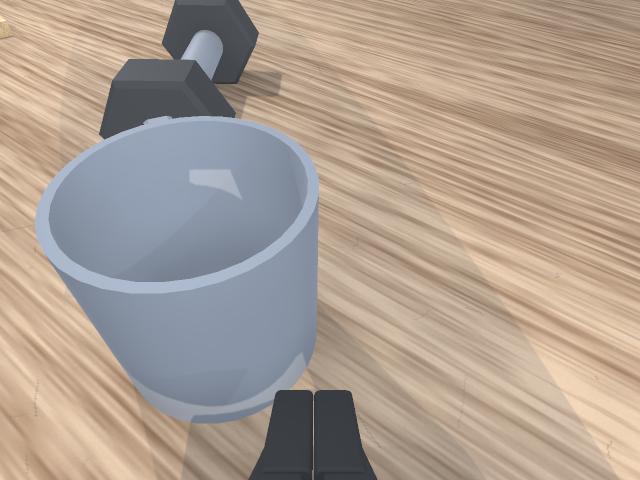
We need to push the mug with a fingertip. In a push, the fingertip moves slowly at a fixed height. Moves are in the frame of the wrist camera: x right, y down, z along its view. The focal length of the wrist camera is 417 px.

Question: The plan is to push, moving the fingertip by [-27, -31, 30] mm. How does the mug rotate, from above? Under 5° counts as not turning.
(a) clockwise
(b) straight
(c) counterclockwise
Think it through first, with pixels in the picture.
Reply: The push goes from [313, 422] to [231, 285].
In the picture, it goes mostly up.
The center of mass is at [207, 271]. Projected to the push's height, it's at [196, 230].
The push's line passes through the center of mass.
Pushing up, through the center of mass, slides it with almost no turn.
Answer: b

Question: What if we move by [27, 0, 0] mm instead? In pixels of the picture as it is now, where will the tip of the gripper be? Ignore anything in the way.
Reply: [422, 422]
